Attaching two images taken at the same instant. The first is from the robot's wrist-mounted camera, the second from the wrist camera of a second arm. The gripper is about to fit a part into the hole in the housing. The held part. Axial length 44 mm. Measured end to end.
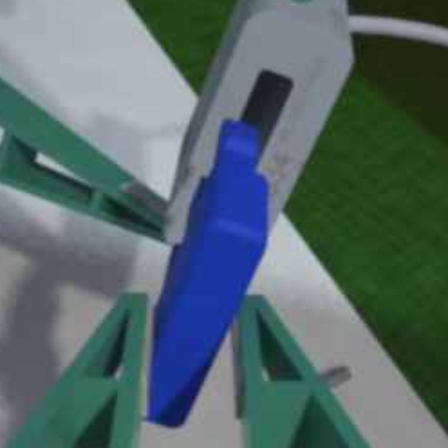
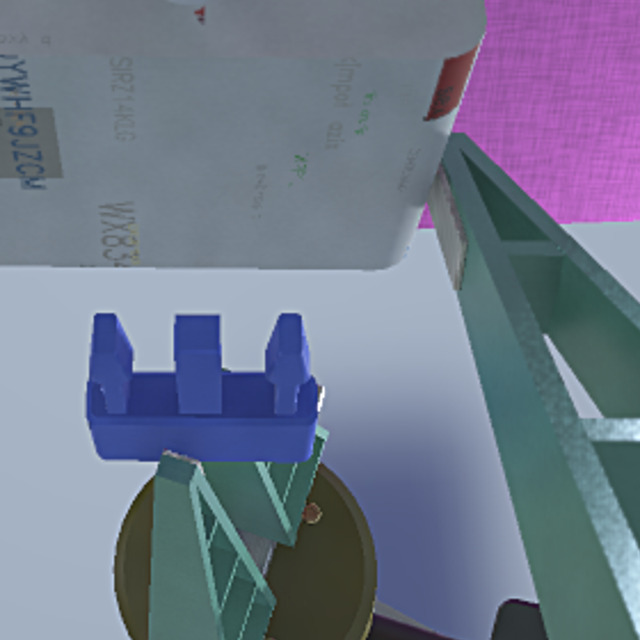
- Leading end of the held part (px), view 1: (211, 195)
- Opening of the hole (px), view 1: (246, 147)
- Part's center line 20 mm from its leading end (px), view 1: (204, 250)
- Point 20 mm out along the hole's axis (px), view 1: (241, 194)
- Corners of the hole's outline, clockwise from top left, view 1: (261, 67), (296, 80), (232, 220), (200, 209)
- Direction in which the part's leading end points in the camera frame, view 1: [0.10, -0.54, 0.83]
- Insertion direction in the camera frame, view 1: [0.12, -0.57, 0.81]
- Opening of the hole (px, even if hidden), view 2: (185, 198)
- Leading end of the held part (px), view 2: (197, 333)
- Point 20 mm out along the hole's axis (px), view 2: (184, 269)
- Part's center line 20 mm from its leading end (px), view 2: (200, 385)
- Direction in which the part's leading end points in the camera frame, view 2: [-0.05, -0.51, -0.86]
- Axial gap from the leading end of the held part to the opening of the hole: 27.7 mm
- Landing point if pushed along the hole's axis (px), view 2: (200, 241)
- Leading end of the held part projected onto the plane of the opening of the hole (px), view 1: (221, 129)

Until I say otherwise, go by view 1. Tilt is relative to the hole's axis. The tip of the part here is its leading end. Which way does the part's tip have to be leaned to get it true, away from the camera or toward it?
Toward

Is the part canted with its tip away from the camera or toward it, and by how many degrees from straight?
Tip away from the camera, 2°

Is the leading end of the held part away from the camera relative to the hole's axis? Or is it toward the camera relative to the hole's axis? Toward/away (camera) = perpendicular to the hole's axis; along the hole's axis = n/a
Toward

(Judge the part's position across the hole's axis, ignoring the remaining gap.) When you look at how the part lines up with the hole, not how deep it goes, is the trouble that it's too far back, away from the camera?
No

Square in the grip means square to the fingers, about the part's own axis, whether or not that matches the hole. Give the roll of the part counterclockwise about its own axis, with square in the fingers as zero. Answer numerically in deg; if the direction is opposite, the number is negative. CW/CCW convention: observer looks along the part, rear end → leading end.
-19

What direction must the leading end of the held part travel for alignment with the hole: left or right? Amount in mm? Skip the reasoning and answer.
5.4 mm right

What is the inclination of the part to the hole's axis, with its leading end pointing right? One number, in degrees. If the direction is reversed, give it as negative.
-1

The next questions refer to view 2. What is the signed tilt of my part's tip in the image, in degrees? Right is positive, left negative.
-2°

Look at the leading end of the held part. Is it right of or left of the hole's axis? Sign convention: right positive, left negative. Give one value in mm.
2.0
